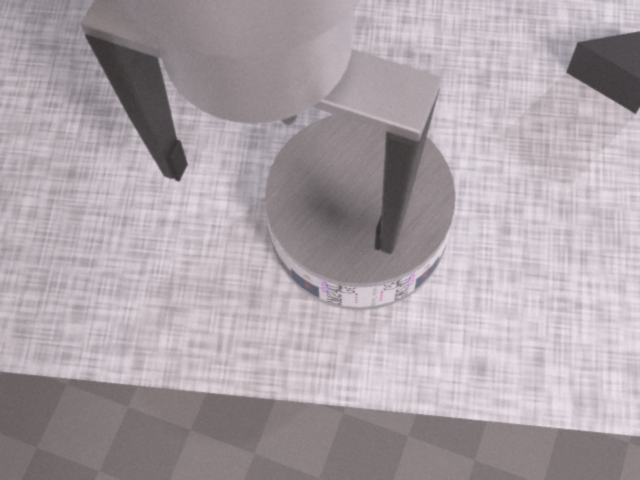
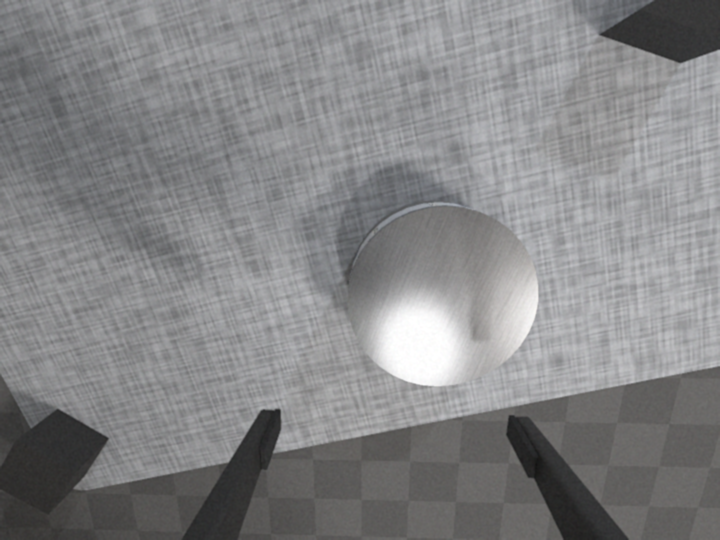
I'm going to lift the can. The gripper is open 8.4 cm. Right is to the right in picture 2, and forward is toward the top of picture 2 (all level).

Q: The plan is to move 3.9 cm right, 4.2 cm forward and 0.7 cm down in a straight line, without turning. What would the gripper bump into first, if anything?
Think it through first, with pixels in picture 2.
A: Path of the gripper's tip: [393, 421] to [502, 310]
Height above the table: 7.3 cm to 6.6 cm
Nothing is in the way.
Answer: Nothing
